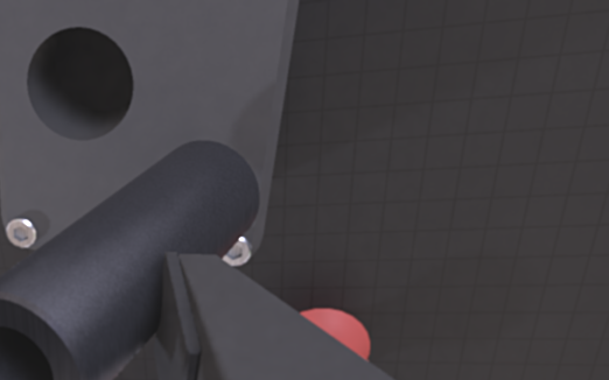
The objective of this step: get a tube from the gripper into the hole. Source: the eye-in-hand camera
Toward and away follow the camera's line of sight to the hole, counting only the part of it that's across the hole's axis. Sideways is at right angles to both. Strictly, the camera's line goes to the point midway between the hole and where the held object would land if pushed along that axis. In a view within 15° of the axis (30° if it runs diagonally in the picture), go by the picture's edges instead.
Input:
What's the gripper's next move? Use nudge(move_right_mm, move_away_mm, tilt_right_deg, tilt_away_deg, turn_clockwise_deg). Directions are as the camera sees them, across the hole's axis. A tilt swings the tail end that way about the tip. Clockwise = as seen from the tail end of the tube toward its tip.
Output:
nudge(-30.6, -4.9, 16, -9, 0)
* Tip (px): (205, 194)
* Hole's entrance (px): (79, 86)
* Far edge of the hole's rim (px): (60, 135)
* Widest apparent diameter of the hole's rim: 114 px
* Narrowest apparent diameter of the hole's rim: 105 px
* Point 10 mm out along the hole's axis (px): (68, 98)
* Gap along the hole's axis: 11.2 mm
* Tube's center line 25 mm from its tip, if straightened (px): (196, 251)
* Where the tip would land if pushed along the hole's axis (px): (209, 175)
